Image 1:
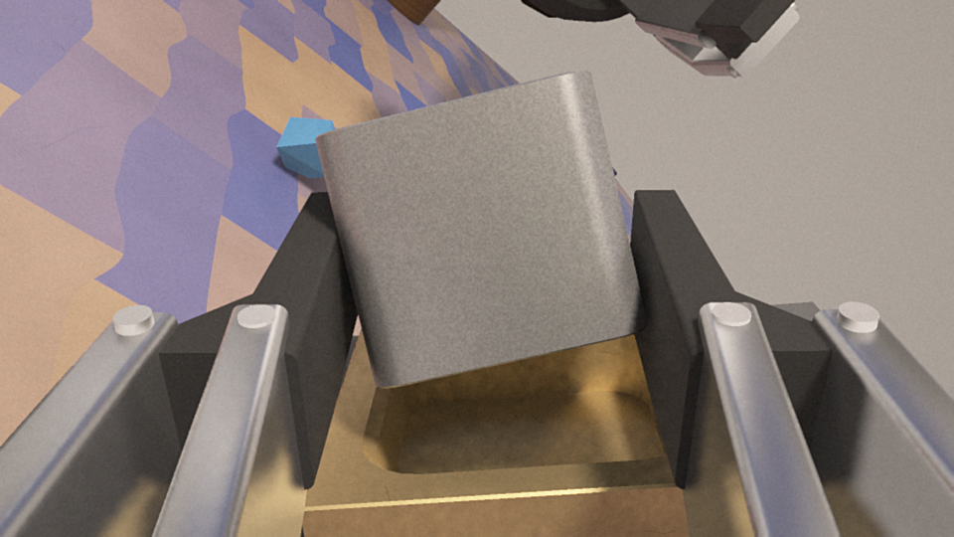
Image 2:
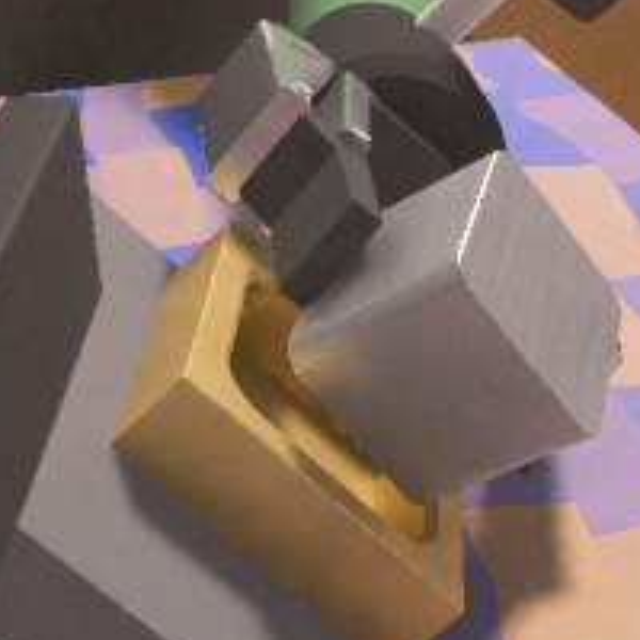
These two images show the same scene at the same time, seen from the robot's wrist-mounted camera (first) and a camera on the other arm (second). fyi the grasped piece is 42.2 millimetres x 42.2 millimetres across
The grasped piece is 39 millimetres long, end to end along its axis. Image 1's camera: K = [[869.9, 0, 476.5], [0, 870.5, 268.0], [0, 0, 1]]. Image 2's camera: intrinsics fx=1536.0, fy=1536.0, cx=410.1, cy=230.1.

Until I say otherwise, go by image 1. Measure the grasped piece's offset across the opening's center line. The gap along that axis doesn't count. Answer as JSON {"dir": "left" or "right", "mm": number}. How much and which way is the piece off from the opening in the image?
{"dir": "left", "mm": 1}

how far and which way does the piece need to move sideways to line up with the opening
1 mm right

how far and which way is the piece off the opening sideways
1 mm left

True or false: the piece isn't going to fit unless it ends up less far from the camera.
False

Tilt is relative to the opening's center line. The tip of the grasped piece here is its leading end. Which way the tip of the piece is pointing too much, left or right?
It points too much to the right.

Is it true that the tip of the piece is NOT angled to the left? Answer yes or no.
yes

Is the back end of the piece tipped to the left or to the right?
left

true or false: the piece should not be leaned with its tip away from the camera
false

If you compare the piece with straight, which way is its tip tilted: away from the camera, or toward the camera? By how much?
Toward the camera, 16.7 degrees

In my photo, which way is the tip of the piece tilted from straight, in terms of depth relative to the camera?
Toward the camera
